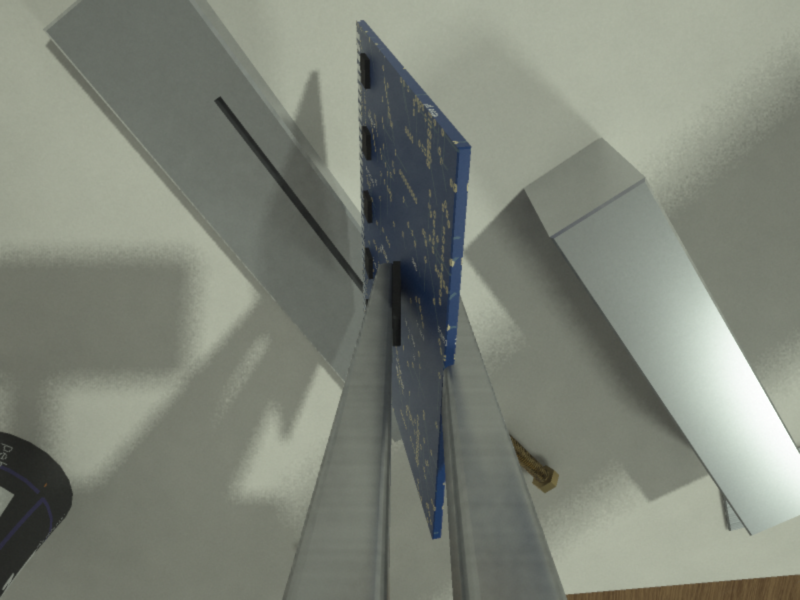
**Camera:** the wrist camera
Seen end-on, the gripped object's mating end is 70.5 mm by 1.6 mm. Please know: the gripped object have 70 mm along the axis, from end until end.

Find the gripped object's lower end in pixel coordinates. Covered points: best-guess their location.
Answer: [363, 185]
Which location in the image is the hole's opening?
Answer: [308, 217]
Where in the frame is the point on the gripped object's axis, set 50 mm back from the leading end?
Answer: [415, 308]
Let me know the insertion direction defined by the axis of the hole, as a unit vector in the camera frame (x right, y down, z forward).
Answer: [0.00, -0.48, 0.88]
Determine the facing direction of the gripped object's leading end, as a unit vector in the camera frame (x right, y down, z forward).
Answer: [-0.22, -0.55, 0.80]
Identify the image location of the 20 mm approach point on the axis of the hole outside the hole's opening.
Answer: [298, 250]
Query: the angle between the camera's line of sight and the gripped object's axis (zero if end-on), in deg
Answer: 26°
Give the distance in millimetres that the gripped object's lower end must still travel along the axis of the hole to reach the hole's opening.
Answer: 12.5 mm
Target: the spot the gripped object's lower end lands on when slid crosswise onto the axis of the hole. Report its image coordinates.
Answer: [302, 237]
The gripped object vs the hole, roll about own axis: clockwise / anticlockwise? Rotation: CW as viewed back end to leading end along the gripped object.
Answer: Clockwise
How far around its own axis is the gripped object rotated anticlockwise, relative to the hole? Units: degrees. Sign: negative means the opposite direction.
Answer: -33
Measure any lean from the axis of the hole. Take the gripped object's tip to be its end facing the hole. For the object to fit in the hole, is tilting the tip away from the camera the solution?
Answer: Yes
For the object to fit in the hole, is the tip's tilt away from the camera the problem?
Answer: No
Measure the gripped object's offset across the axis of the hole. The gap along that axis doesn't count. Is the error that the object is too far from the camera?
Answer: No
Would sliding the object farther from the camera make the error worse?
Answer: No
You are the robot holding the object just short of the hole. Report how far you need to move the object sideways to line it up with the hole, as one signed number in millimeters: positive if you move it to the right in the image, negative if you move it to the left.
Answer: -10.9 mm
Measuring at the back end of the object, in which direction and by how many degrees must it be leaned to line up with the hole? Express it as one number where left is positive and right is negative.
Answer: +13°
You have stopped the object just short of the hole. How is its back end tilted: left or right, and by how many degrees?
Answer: Right, 13°
